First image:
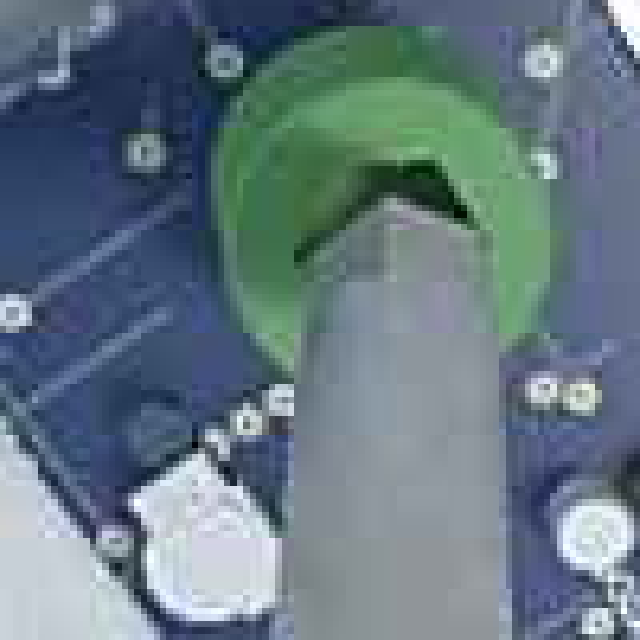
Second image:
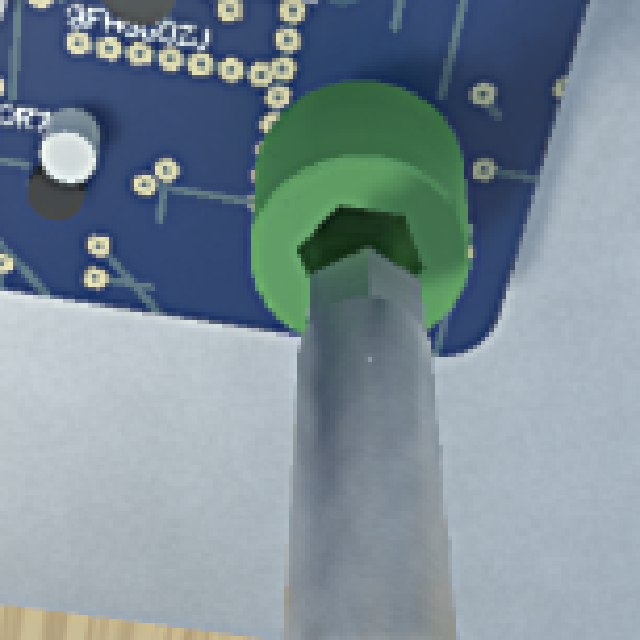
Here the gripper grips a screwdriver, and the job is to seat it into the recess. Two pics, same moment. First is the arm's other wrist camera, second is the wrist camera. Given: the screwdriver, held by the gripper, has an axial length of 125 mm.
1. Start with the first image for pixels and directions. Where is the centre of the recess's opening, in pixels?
(391, 248)
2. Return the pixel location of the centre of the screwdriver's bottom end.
(402, 282)
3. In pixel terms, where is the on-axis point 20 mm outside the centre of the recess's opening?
(438, 371)
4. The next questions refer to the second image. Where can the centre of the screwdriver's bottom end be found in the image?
(363, 305)
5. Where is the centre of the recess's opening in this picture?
(360, 259)
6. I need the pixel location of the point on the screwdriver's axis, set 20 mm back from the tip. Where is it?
(365, 422)
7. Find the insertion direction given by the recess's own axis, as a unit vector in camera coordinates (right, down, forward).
[0.00, -0.71, 0.71]
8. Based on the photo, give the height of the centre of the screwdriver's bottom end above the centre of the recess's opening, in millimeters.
6.5
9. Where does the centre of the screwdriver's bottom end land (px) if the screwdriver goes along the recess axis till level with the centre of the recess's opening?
(363, 259)
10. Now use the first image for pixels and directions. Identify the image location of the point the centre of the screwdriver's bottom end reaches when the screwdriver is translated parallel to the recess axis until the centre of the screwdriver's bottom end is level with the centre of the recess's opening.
(388, 245)
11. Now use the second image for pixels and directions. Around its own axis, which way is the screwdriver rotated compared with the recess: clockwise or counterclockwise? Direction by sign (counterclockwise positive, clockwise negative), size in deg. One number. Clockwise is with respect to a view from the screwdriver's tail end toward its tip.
-23
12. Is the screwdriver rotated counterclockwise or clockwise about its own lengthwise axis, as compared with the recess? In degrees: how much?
23° clockwise
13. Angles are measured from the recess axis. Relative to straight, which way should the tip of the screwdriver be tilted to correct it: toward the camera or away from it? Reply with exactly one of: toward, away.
toward
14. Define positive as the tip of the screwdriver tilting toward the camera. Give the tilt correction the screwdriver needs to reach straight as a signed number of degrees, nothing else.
10
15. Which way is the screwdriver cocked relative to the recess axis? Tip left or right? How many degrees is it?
0°
